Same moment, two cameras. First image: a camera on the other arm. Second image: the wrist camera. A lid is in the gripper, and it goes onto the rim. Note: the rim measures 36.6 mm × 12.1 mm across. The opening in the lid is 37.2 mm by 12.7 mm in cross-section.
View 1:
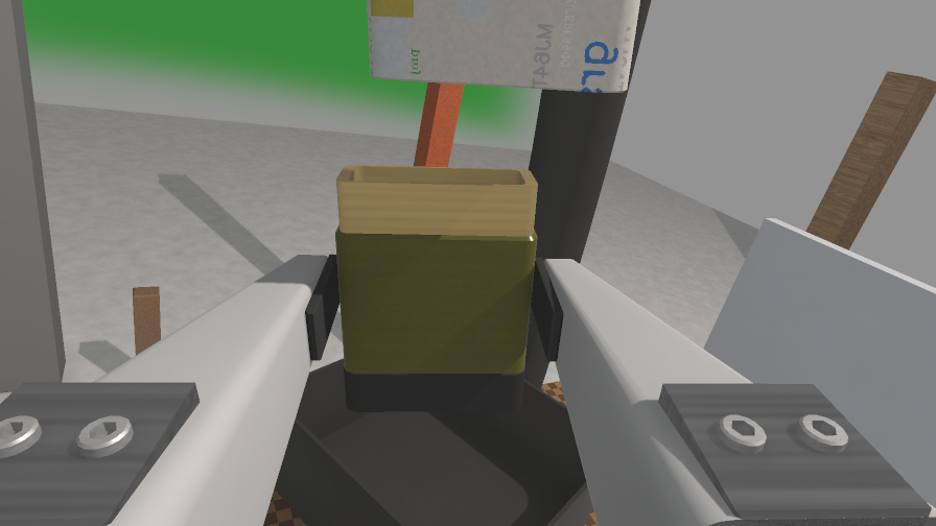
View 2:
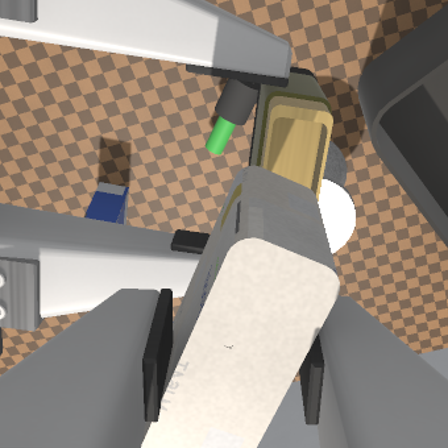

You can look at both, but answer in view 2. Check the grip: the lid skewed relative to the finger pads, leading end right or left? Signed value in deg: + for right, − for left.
+1

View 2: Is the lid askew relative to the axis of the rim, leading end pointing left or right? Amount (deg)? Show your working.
Leading end at (239, 274)
30 mm back along its center line: (234, 359)
If it were straight, that would be at (236, 361)
The difference has a component of 2.4 px left
At about 7.05 px/mm, that's 2.4 / 7.05 = 0.3 mm
Its rear end leans asin(0.3 / 30) = 1° that way, so its leading end points right
=> right, 1 deg

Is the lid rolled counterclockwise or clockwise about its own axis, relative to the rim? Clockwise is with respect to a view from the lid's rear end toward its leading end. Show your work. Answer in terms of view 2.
Across its leading end, its midline runs from (199, 259) to (277, 289)
Matched to the rim, that would run from (196, 269) to (280, 279)
So it's rolled about 16° clockwise
=> clockwise

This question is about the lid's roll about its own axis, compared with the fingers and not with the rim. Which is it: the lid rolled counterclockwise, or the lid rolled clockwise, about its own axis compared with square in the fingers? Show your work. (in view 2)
Across its leading end, its midline runs from (199, 259) to (277, 289)
Square in the fingers, that would run from (196, 273) to (280, 276)
So it's rolled about 21° clockwise
=> clockwise

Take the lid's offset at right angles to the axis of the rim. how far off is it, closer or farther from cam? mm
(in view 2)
farther, 7.5 mm

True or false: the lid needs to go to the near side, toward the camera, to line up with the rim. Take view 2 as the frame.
True

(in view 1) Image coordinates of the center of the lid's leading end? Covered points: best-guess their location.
(498, 80)

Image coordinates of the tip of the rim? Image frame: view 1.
(438, 175)

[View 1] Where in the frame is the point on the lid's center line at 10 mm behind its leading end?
(501, 12)

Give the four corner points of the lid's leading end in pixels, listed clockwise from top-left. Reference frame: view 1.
(363, 78), (397, 69), (623, 82), (627, 94)

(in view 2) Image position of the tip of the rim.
(288, 200)

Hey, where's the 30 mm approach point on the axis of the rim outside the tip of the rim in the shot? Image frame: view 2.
(298, 258)

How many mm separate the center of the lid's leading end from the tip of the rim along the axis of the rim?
18.2 mm

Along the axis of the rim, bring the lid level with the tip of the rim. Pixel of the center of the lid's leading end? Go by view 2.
(239, 238)

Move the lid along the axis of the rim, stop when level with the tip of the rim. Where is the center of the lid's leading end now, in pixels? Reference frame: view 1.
(491, 189)

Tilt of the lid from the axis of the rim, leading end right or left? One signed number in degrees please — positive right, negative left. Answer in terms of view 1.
0
